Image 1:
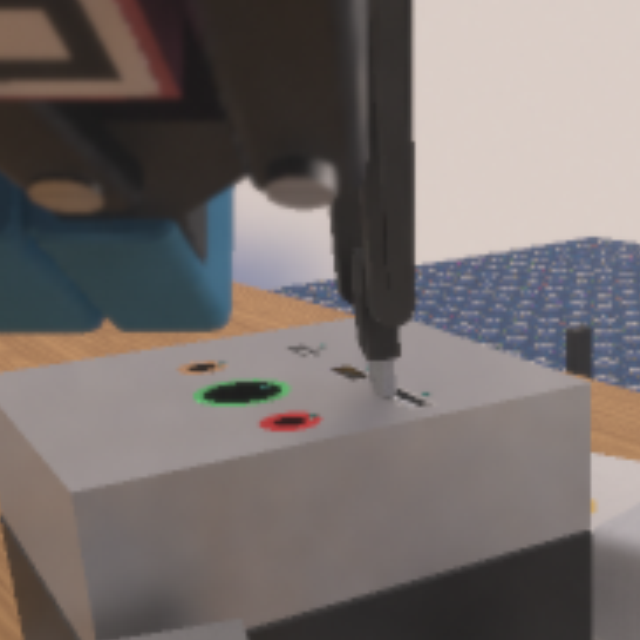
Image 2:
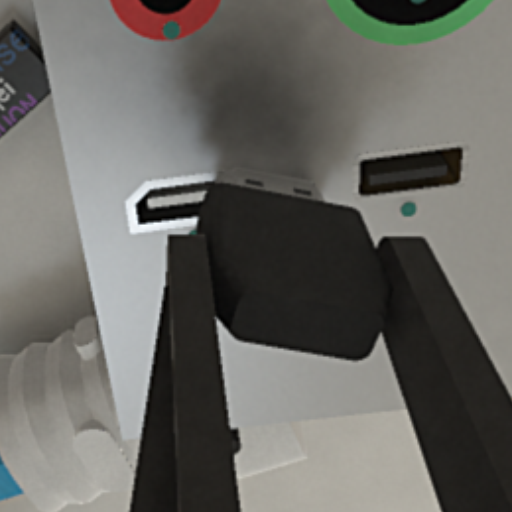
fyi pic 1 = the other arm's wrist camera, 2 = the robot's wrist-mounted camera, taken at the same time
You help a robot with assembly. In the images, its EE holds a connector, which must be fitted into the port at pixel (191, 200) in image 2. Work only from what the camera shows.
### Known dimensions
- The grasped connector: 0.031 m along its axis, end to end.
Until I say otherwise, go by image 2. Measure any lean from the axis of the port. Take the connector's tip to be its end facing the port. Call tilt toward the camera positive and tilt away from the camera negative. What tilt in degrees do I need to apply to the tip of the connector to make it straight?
+2°
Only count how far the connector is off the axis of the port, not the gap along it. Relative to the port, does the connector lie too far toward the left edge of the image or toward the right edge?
It lies too far toward the right edge.
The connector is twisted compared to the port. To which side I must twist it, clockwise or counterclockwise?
Counterclockwise
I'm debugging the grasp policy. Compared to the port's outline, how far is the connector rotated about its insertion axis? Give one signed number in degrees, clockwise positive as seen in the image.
20°
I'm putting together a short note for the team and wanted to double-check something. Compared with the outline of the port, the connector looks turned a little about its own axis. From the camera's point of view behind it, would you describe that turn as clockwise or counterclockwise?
Clockwise
